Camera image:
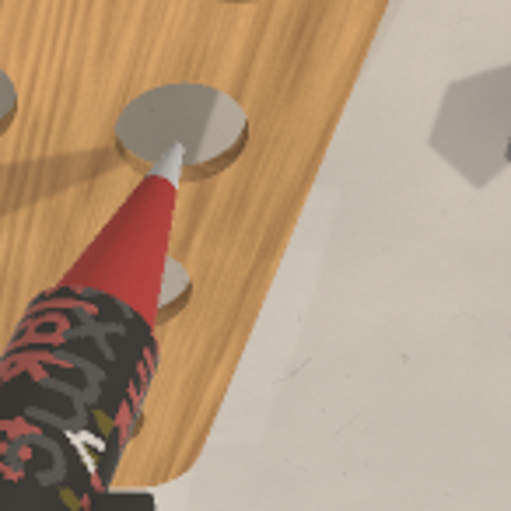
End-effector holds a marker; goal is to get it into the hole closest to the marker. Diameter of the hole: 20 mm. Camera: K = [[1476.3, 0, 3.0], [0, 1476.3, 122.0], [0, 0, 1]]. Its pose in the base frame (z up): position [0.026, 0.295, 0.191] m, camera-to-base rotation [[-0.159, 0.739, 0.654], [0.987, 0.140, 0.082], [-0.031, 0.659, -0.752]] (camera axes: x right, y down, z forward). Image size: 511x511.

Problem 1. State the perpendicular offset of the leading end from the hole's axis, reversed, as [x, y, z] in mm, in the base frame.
[-0.6, 0.5, 0.0]
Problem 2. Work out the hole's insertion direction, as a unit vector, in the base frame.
[0.00, 0.00, -1.00]
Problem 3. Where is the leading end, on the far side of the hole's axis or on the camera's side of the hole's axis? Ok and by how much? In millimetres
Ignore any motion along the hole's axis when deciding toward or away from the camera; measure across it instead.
0 mm
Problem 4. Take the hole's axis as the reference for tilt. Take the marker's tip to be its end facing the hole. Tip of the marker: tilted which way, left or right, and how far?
19° to the right
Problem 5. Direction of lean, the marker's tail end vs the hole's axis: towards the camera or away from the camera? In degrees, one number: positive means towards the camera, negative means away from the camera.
+5
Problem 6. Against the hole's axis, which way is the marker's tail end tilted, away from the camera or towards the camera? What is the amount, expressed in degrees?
Towards, 5 degrees
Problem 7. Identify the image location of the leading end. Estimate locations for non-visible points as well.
[177, 147]
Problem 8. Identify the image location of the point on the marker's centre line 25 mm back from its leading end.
[126, 258]
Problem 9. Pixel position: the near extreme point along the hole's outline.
[176, 83]
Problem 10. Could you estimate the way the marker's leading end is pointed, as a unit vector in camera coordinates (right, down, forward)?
[0.36, -0.59, 0.72]
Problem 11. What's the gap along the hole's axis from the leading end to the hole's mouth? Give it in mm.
2 mm
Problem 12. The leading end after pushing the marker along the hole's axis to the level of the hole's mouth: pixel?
[176, 136]
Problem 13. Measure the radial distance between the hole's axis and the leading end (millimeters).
1 mm
